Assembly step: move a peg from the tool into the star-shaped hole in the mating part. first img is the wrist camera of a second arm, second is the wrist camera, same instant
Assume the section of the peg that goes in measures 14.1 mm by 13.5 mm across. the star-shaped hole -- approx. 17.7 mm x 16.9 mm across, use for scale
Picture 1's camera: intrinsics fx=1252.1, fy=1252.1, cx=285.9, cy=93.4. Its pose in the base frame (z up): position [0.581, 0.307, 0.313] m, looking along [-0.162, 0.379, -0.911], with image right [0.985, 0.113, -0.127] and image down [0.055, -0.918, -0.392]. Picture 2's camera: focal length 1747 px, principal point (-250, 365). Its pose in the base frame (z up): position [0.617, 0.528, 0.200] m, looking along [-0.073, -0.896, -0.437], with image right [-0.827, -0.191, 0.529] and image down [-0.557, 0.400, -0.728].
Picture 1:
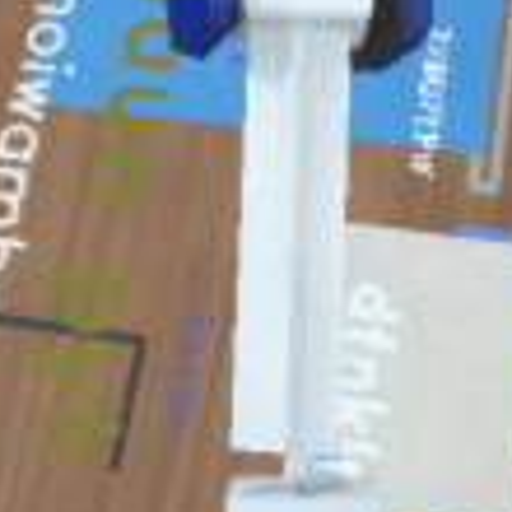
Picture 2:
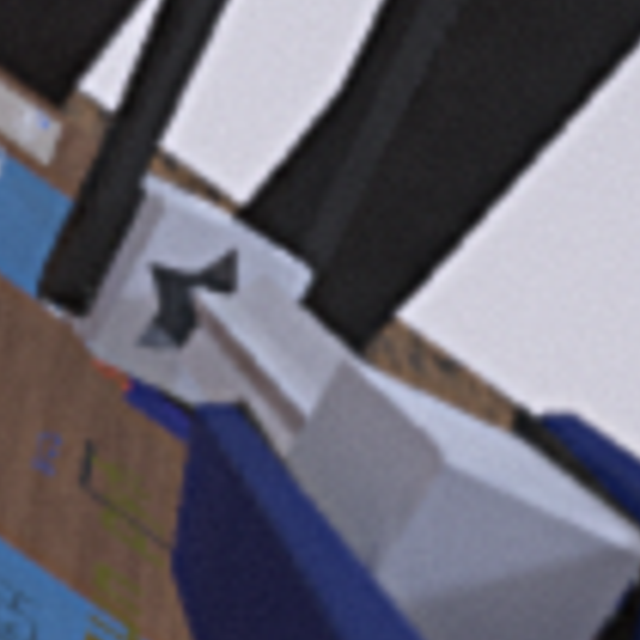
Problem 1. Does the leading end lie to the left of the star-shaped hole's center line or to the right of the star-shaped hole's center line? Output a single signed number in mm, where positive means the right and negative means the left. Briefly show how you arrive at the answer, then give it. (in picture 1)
Leading end at (284, 449), star-shaped hole at (305, 487)
Gap along the axis ≈ 5.0 mm
Pushed straight in, it lands at (284, 488)
Its miss has a component of 21.1 px to the left
Scale that way ≈ 7.52 px/mm
Offset = 21.1 / 7.52 = 2.8 mm
Final answer: -2.8

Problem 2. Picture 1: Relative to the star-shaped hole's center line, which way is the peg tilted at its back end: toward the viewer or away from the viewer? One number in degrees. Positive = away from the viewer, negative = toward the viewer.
1

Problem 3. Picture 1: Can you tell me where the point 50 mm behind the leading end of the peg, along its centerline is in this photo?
(297, 83)

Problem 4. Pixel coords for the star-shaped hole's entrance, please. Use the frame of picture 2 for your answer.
(200, 313)

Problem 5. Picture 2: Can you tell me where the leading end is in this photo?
(233, 328)

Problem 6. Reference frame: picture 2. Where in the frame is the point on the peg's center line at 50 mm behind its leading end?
(355, 463)

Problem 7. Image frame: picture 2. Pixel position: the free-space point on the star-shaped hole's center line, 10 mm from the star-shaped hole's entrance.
(222, 333)

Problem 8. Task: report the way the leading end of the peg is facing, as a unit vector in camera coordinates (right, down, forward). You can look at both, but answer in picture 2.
[0.04, -0.27, 0.96]

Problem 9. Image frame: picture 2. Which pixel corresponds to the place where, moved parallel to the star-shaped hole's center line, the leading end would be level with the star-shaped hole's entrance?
(222, 318)

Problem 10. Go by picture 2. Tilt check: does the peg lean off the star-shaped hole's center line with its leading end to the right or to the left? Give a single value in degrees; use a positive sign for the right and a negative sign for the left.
3

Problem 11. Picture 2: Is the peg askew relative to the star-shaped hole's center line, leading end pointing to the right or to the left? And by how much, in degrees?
right, 3°
